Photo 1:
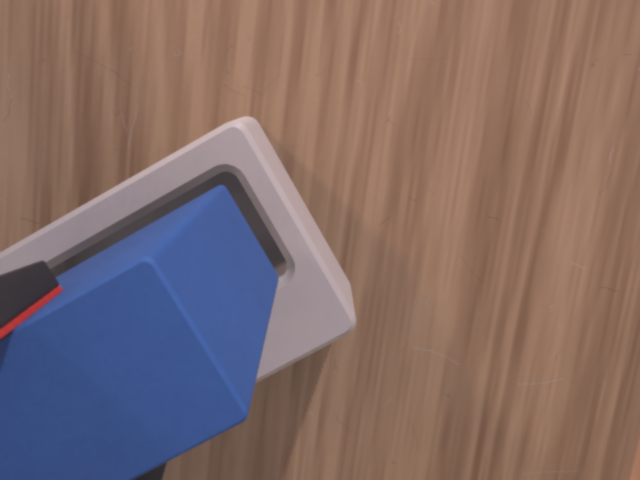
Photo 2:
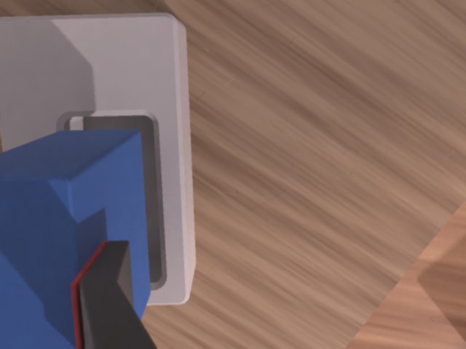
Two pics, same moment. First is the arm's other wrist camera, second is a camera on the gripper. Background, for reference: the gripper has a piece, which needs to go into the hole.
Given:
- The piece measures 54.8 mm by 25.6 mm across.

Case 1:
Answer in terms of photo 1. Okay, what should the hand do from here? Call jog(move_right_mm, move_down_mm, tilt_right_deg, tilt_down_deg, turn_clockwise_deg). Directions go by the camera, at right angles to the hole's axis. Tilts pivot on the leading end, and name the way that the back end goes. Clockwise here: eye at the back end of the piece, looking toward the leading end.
jog(-0.7, 0.5, 0, 0, 0)
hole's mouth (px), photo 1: [157, 278]
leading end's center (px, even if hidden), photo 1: [149, 289]
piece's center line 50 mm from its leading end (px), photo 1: [75, 374]
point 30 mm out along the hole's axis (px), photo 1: [124, 316]
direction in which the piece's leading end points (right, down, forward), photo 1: [0.00, -0.20, 0.98]
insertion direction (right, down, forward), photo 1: [0.00, -0.21, 0.98]
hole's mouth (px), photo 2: [113, 204]
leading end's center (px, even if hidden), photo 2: [105, 216]
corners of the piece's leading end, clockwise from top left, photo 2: [58, 132], [139, 130], [149, 295], [73, 296]
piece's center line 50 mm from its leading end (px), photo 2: [50, 280]
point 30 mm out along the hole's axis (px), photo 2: [88, 232]
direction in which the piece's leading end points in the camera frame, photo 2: [0.00, -0.20, 0.98]
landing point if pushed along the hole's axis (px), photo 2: [113, 206]
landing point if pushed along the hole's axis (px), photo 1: [160, 276]
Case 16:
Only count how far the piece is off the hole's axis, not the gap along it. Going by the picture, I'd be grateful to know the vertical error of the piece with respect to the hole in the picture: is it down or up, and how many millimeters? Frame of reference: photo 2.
Down, 1 mm
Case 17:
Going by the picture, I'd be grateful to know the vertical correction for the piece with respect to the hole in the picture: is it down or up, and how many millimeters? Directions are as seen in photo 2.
Up, 1 mm
